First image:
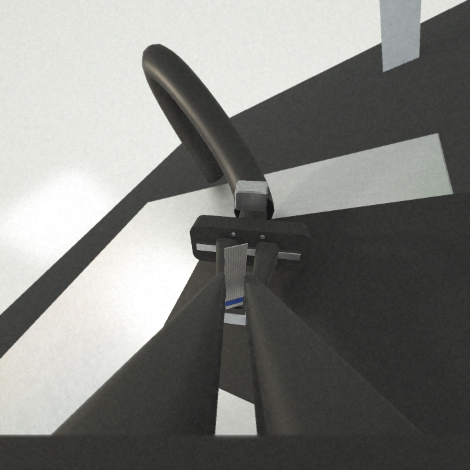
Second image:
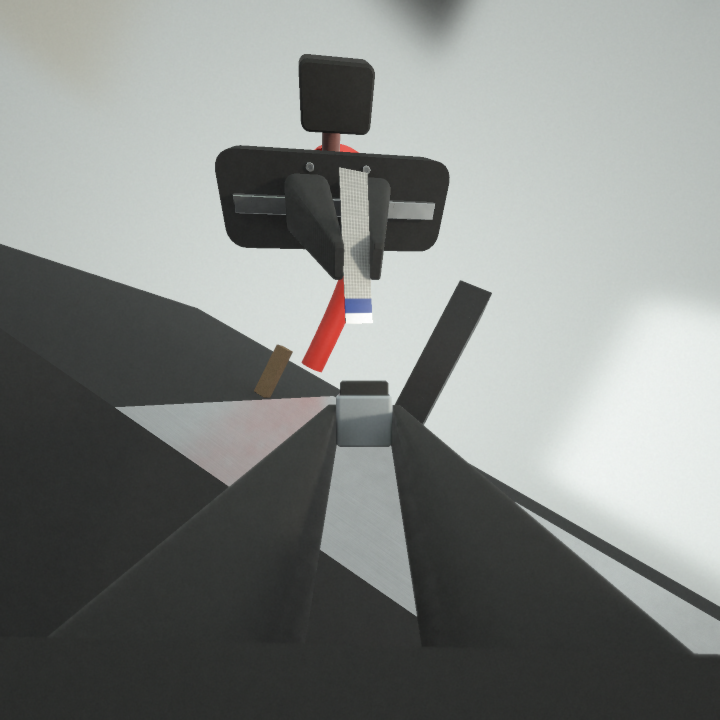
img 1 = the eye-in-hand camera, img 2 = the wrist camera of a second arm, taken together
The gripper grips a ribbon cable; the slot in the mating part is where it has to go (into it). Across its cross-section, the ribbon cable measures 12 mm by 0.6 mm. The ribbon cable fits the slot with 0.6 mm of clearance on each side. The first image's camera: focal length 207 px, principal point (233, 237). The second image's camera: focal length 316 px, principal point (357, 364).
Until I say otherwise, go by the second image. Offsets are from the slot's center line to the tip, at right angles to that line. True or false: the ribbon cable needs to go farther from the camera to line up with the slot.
False
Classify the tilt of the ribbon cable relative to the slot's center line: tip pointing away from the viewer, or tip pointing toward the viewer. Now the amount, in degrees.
4.2 degrees away
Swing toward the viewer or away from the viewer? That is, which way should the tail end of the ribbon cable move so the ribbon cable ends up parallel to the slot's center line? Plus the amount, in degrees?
4.2 degrees away
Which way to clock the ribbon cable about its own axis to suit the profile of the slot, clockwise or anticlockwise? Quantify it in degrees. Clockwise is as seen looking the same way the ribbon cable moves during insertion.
25.7 degrees clockwise
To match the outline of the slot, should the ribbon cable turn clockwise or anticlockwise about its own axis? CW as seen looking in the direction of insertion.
clockwise
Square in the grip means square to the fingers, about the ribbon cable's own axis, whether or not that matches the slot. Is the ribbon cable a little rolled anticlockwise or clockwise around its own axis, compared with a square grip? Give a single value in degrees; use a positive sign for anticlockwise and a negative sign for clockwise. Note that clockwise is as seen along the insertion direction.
17.7
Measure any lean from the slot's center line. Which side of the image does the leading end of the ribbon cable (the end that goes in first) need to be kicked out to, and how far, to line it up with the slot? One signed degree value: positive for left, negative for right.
2.1°
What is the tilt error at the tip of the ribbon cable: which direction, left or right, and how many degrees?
Right, 2.1°
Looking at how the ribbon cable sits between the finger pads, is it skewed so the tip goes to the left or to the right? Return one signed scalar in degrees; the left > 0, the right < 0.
-1.4
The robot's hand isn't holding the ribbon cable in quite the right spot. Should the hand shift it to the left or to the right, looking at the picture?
It should shift it to the right.
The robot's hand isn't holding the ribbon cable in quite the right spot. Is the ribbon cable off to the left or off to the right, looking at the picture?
It's off to the left.
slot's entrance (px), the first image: (234, 307)
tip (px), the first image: (234, 306)
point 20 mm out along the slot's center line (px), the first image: (233, 294)
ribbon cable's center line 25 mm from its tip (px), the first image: (234, 285)
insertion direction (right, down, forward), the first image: [0.03, 0.69, 0.73]
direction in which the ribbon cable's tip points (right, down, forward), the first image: [-0.01, 0.73, 0.68]
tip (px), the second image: (359, 323)
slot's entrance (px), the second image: (363, 381)
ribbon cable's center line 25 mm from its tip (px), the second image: (356, 260)
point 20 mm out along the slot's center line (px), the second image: (363, 328)
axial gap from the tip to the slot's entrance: 23 mm
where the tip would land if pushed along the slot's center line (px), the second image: (359, 379)
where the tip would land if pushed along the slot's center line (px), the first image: (235, 319)
